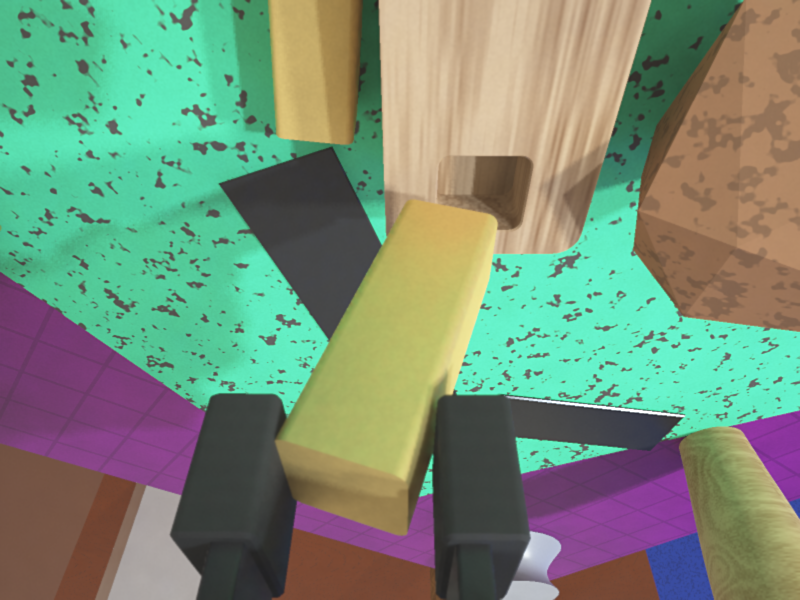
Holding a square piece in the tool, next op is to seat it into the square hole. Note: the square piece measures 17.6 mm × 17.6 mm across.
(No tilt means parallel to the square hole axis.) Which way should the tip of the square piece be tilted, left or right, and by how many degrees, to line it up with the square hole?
Left, 18 degrees
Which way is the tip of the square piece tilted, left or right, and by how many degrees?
Right, 18 degrees
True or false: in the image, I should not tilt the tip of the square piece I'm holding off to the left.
False
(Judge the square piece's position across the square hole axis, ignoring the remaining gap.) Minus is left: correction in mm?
8 mm
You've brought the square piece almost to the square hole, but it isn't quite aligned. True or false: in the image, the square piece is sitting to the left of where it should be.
True
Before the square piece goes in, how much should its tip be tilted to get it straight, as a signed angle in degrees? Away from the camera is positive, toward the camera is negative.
-4°
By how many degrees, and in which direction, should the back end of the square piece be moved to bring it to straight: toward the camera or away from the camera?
4°, away from the camera
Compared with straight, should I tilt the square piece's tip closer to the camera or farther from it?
Closer to the camera.
